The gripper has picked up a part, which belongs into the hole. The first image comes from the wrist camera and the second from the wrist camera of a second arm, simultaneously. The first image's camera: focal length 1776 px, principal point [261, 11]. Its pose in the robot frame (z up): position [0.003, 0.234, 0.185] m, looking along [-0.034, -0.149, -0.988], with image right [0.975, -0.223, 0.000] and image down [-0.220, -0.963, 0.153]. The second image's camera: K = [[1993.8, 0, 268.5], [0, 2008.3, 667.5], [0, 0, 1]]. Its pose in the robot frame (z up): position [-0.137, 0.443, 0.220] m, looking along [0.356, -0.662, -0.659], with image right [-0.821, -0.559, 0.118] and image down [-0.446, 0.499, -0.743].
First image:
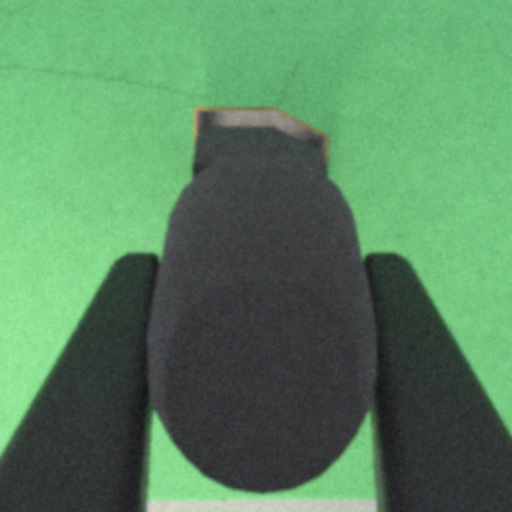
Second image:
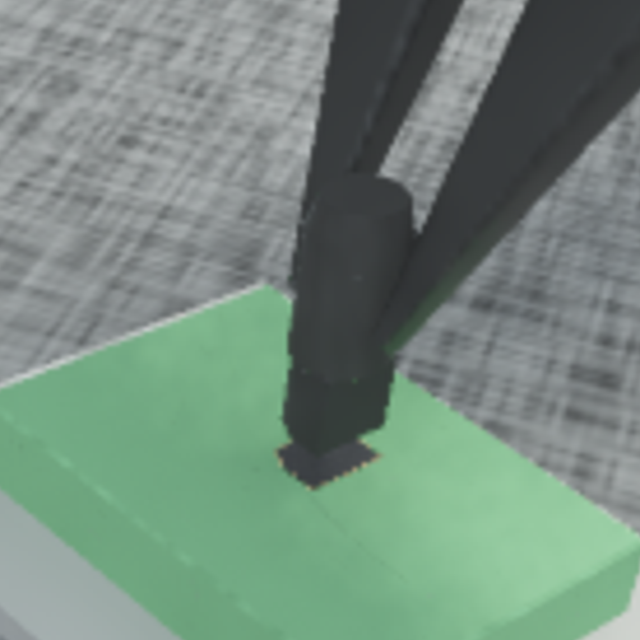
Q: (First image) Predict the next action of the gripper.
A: It's lined up and straight, so slide it straight in.
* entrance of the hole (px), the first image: [261, 197]
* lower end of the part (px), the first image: [261, 212]
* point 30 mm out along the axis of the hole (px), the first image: [261, 297]
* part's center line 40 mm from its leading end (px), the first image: [262, 368]
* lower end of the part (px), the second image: [327, 426]
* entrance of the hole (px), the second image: [323, 455]
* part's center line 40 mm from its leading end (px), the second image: [362, 215]
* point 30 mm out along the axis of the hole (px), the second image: [349, 304]
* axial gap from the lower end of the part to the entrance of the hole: 6 mm
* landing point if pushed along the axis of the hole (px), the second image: [322, 456]
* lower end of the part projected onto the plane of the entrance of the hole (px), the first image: [261, 195]

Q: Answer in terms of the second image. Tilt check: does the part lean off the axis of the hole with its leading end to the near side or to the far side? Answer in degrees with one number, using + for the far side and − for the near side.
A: 0
